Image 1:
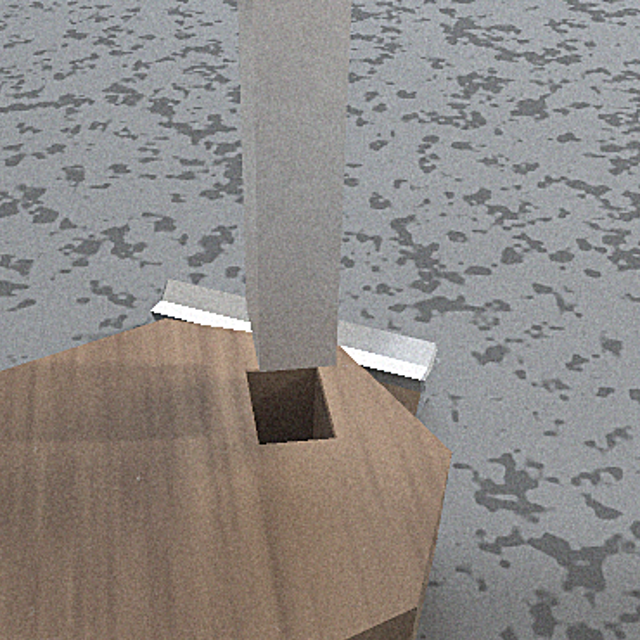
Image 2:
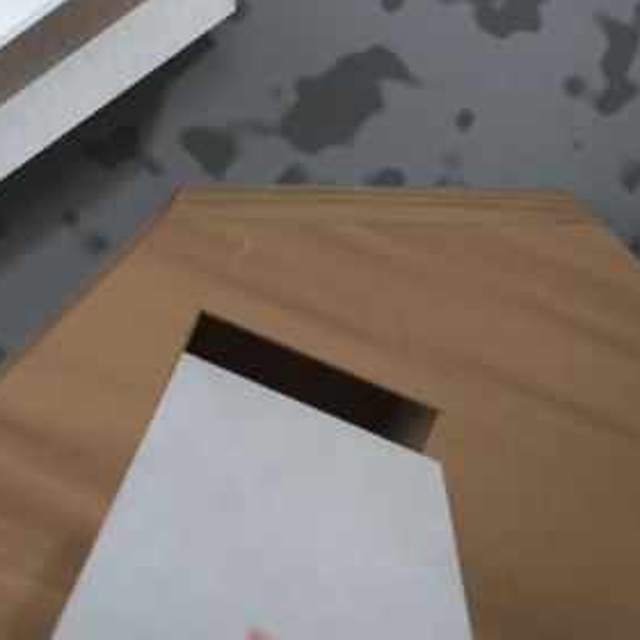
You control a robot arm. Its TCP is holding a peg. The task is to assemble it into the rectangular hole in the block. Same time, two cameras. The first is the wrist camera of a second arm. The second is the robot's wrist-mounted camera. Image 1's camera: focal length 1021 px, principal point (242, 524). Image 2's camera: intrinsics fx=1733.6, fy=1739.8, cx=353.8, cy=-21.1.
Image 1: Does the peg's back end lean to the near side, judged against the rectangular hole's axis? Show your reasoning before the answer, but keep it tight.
If it were straight, the peg would be seen about 55° from end-on
It's seen about 57° from end-on
Its back end leans 57 - 55 = 2° to the far side, so its leading end points to the near side
=> No

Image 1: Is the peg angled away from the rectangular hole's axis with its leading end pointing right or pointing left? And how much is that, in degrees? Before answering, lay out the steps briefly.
Leading end at (289, 335)
50 mm back along its center line: (290, 73)
If it were straight, that would be at (293, 77)
The difference has a component of 3.2 px left
At about 6.16 px/mm, that's 3.2 / 6.16 = 0.5 mm
Its back end leans asin(0.5 / 50) = 1° that way, so its leading end points right
=> 1° right

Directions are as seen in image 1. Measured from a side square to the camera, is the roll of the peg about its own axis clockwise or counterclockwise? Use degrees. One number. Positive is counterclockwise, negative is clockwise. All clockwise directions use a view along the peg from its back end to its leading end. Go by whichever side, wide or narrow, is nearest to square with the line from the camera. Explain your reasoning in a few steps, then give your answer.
Across its leading end, its midline runs from (252, 338) to (325, 332)
Square to the camera, that would run from (252, 335) to (326, 334)
So it's rolled about 8° counterclockwise
=> 8

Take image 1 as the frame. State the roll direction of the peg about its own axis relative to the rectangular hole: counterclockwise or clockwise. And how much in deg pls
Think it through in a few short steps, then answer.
Across its leading end, its midline runs from (252, 338) to (325, 332)
Matched to the rectangular hole, that would run from (252, 338) to (325, 332)
So it's rolled about 0°
=> 0°

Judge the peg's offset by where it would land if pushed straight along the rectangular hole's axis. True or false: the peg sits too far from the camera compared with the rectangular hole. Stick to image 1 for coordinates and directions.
True

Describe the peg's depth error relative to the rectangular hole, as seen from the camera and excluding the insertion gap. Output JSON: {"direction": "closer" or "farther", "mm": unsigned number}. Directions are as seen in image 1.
{"direction": "farther", "mm": 1.0}
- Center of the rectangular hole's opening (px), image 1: (288, 402)
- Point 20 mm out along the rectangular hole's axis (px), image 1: (290, 321)
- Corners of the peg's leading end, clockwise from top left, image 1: (246, 306), (316, 301), (336, 365), (259, 371)
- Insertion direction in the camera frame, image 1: [0.02, 0.70, 0.71]
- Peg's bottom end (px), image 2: (277, 488)
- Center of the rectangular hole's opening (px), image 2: (288, 439)
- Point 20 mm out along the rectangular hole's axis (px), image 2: (287, 507)
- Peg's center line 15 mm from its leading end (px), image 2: (268, 547)
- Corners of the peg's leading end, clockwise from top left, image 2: (183, 351), (440, 463), (371, 624), (113, 512)
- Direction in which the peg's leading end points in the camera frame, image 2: [0.00, 0.00, 1.00]
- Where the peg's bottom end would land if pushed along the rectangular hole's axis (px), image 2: (278, 434)
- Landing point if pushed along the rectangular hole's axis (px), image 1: (288, 399)

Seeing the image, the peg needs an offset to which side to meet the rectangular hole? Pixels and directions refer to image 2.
The right

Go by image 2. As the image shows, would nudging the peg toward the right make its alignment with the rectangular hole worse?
No
